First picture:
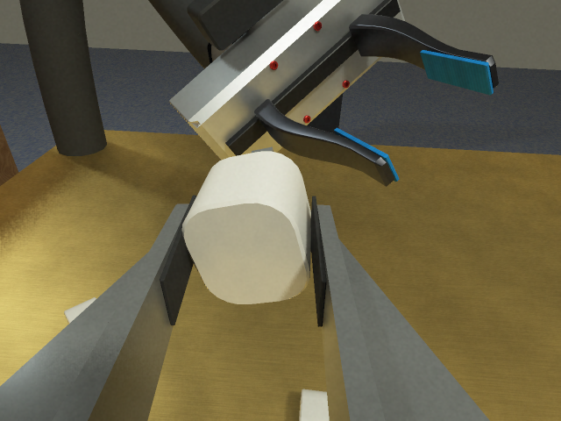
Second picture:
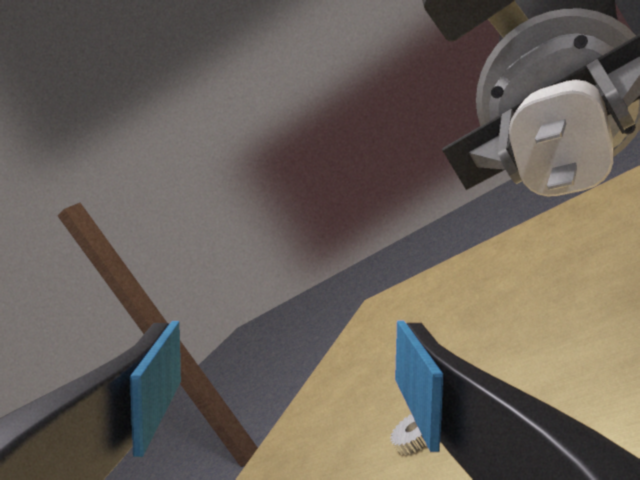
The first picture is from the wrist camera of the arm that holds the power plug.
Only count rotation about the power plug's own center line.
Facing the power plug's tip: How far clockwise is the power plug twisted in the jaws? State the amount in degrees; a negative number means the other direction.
14
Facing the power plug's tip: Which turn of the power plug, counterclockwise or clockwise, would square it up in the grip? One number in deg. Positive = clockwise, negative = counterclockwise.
-14
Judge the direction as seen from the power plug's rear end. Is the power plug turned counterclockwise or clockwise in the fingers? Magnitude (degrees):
counterclockwise, 14°
